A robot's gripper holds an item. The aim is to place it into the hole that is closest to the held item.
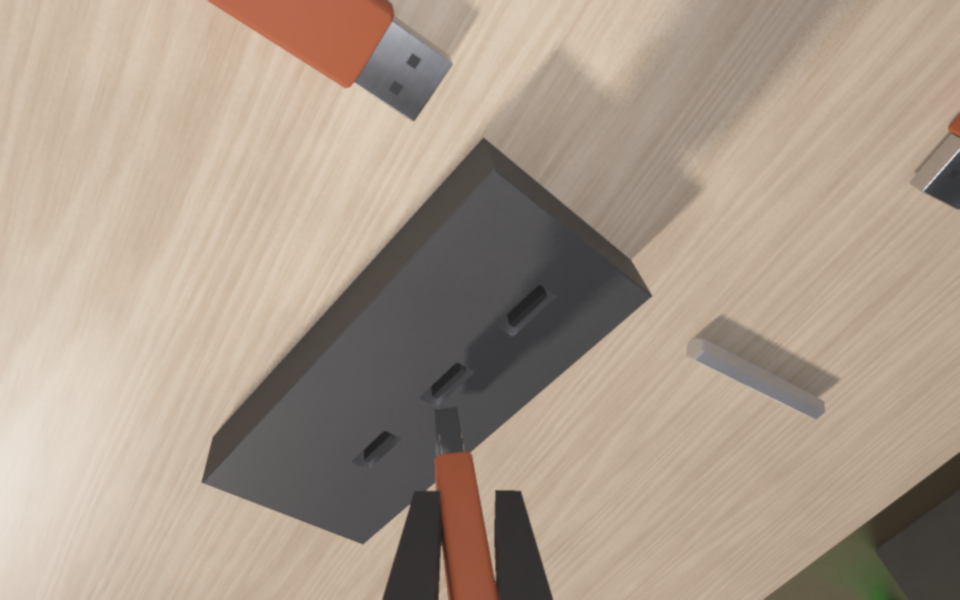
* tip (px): (445, 426)
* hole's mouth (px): (446, 385)
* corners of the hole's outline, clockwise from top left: (418, 398), (456, 361), (474, 372), (436, 407)
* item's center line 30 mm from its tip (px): (466, 561)
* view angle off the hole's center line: 43 degrees
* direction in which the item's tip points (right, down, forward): [-0.16, -0.64, 0.76]
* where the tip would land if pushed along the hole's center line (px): (442, 402)
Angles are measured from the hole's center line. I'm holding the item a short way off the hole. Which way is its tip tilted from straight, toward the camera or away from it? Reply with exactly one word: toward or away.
toward
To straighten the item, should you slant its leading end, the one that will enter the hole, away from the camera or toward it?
away
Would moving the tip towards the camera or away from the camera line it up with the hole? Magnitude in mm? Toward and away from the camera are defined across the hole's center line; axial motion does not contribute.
towards, 4.8 mm
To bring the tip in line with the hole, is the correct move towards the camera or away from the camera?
towards
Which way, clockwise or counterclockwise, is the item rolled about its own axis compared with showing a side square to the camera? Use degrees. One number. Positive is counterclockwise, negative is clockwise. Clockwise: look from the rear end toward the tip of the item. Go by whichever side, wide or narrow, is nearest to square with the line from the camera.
-5
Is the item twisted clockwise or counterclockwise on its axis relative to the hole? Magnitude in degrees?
counterclockwise, 41 degrees
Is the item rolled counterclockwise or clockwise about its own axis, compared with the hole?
counterclockwise
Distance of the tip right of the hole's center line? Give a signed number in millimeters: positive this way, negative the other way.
-1.2
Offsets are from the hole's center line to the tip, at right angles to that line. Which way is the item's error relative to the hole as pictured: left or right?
Left
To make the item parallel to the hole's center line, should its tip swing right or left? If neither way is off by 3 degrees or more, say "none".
none
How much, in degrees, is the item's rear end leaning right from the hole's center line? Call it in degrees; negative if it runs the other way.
1
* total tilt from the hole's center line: 4 degrees
